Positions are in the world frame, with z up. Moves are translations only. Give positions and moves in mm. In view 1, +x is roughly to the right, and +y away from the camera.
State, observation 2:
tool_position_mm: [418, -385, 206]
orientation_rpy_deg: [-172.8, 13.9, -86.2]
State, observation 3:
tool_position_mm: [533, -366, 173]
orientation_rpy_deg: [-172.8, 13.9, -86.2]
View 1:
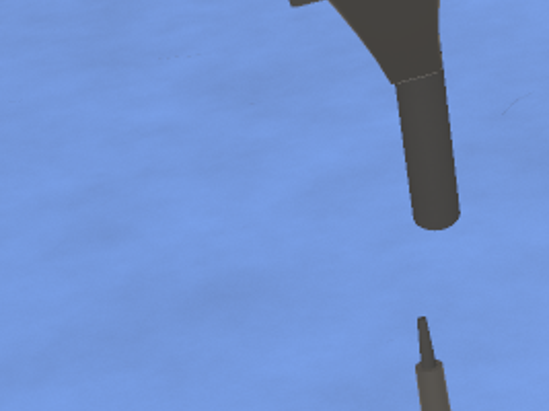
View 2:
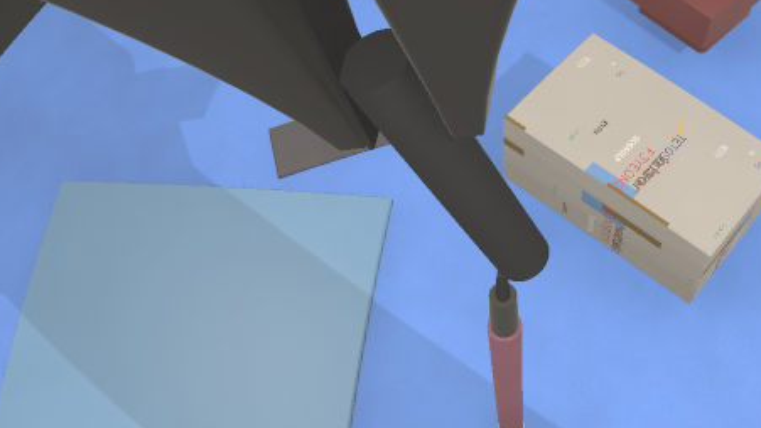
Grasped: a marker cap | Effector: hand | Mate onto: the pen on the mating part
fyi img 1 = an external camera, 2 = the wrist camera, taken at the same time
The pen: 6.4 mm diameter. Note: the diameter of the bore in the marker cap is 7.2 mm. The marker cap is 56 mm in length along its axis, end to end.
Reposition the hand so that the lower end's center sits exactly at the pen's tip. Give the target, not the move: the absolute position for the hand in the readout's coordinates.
[527, -371, 153]

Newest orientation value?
[-172.8, 13.9, -86.2]

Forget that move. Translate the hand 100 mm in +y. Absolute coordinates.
[533, -266, 173]
